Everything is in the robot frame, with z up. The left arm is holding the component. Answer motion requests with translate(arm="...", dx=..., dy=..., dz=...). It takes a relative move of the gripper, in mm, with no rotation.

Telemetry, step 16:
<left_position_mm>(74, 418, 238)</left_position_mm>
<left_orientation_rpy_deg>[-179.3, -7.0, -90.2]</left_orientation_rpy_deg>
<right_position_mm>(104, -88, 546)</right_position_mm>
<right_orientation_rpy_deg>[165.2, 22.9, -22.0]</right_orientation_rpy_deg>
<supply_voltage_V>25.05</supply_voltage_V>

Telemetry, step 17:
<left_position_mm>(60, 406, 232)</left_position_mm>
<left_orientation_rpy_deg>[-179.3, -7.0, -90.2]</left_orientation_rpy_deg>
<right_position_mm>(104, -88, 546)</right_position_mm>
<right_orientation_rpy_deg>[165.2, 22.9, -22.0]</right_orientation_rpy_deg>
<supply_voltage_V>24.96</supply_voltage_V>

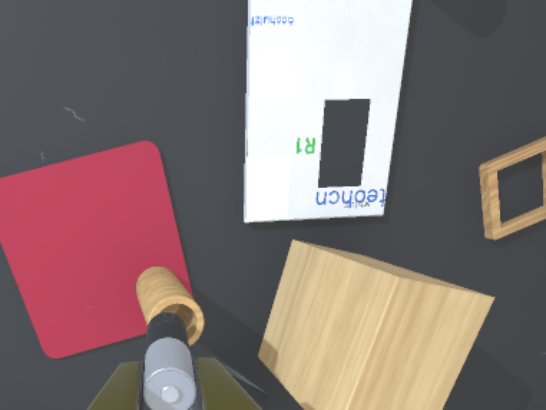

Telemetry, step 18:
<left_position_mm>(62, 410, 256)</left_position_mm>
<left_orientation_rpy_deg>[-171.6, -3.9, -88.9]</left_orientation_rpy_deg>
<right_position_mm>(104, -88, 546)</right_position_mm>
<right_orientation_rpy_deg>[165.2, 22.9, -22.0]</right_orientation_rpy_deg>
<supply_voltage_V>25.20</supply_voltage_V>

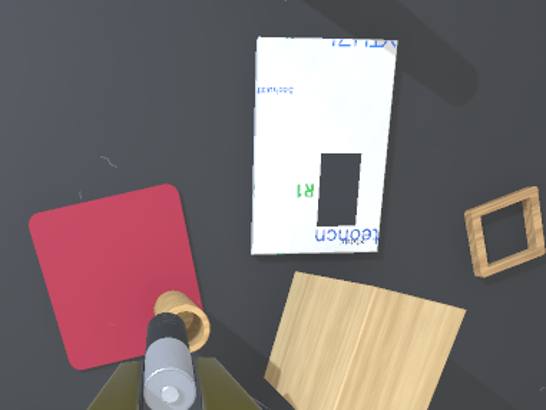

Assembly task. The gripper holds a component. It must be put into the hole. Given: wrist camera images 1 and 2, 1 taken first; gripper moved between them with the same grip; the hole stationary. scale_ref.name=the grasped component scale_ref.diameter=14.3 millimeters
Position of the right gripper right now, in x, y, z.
(104, -88, 546)
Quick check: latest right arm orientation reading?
[165.2, 22.9, -22.0]
